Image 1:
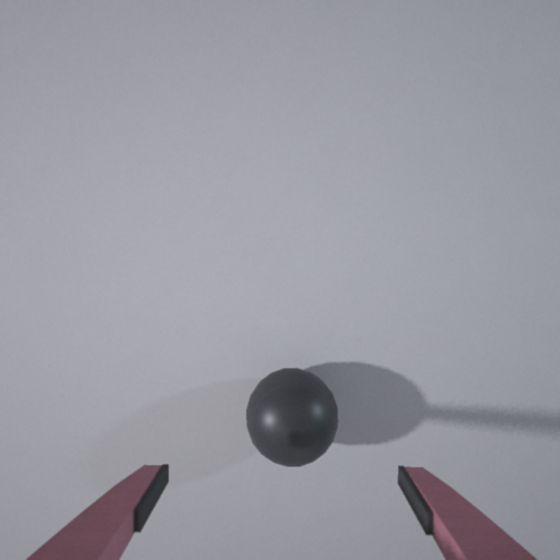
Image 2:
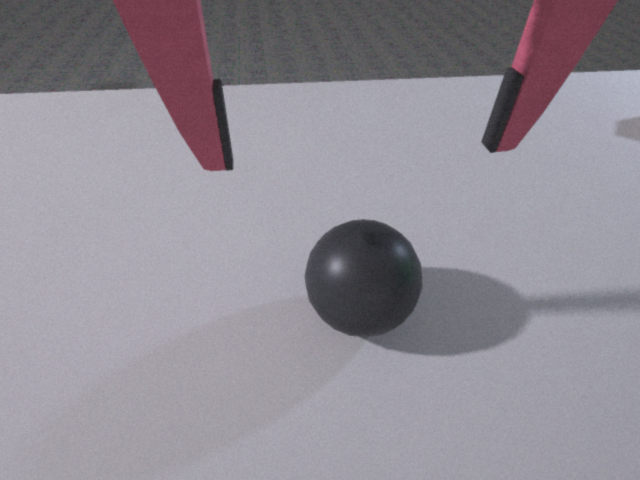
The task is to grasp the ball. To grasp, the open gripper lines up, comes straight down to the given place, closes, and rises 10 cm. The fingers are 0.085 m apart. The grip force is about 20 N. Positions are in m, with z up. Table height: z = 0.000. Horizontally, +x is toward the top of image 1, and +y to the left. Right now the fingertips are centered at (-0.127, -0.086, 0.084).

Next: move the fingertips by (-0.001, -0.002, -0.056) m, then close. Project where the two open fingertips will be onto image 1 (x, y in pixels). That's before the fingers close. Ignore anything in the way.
(208, 414) and (366, 415)

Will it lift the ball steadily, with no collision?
Yes

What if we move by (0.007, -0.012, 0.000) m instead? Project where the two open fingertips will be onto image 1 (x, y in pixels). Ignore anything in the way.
(200, 453) and (428, 454)

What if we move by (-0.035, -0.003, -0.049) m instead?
(205, 486) and (370, 487)
